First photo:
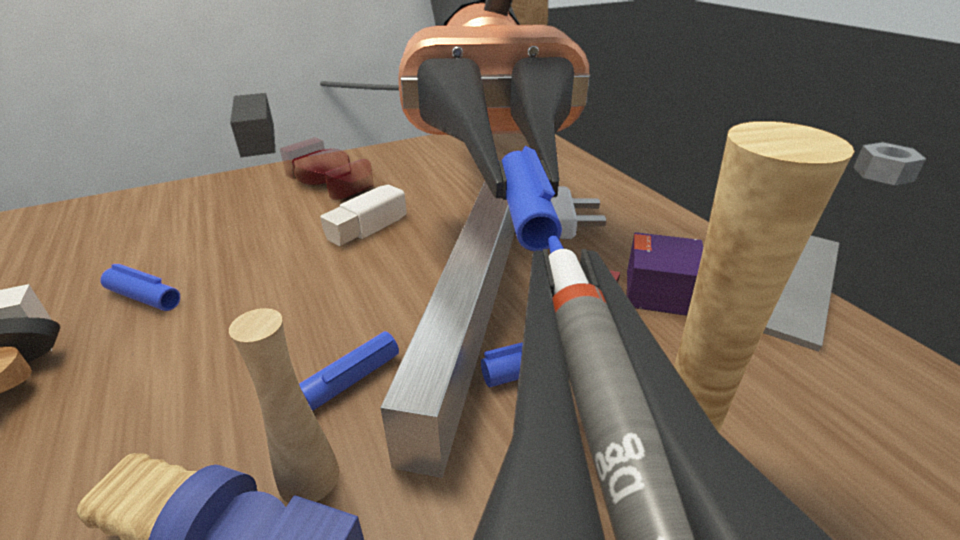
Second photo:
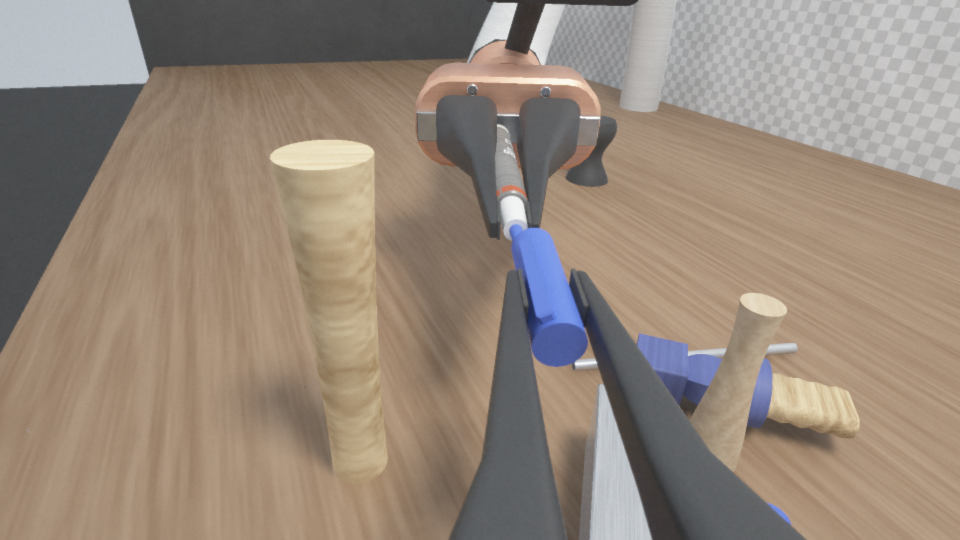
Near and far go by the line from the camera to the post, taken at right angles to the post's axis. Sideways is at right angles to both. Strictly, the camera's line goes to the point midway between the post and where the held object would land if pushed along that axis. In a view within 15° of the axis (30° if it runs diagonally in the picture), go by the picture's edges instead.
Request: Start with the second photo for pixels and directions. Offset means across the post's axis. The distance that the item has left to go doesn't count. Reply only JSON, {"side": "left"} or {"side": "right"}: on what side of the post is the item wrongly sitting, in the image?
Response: {"side": "right"}
